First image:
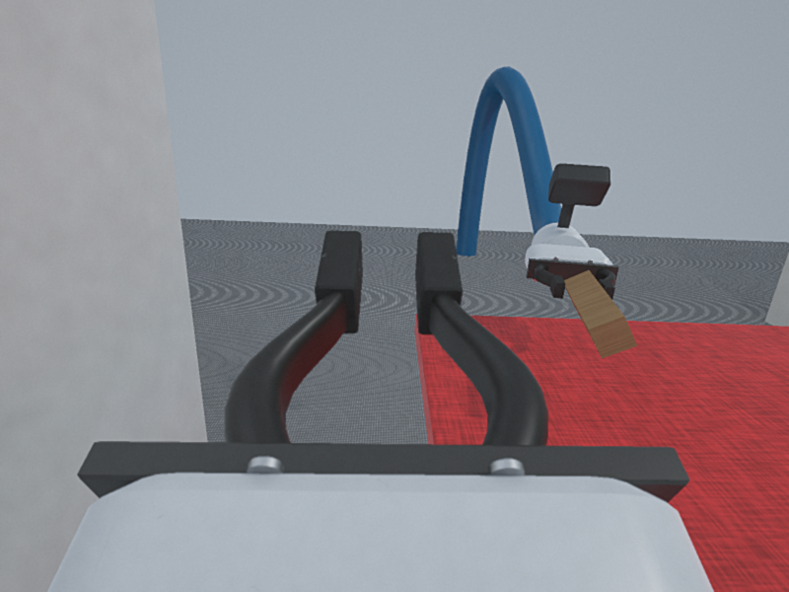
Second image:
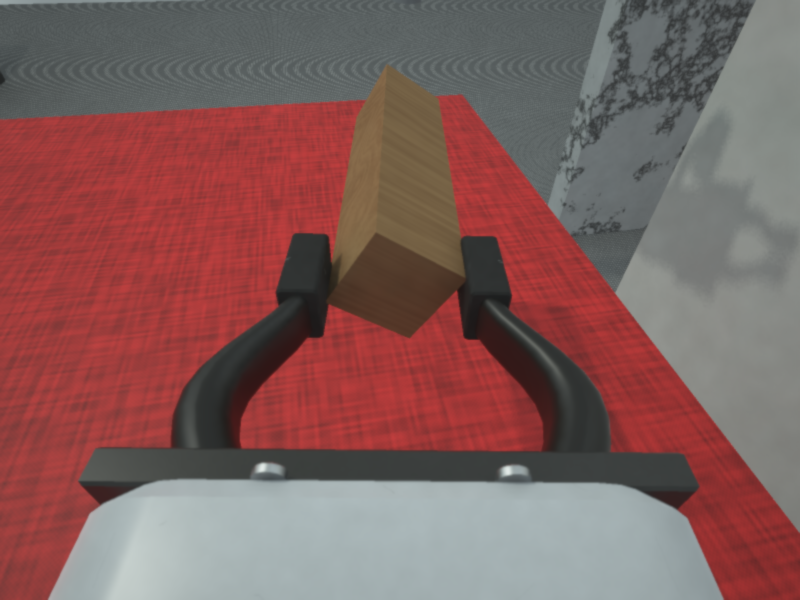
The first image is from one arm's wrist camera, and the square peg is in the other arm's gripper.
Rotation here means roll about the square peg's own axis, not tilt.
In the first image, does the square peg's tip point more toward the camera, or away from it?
toward
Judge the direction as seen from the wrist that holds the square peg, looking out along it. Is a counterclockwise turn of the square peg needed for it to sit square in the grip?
yes
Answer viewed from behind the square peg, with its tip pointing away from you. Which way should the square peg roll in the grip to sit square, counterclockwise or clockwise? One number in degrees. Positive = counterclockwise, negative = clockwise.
31
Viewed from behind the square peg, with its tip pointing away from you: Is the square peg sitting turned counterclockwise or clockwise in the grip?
clockwise
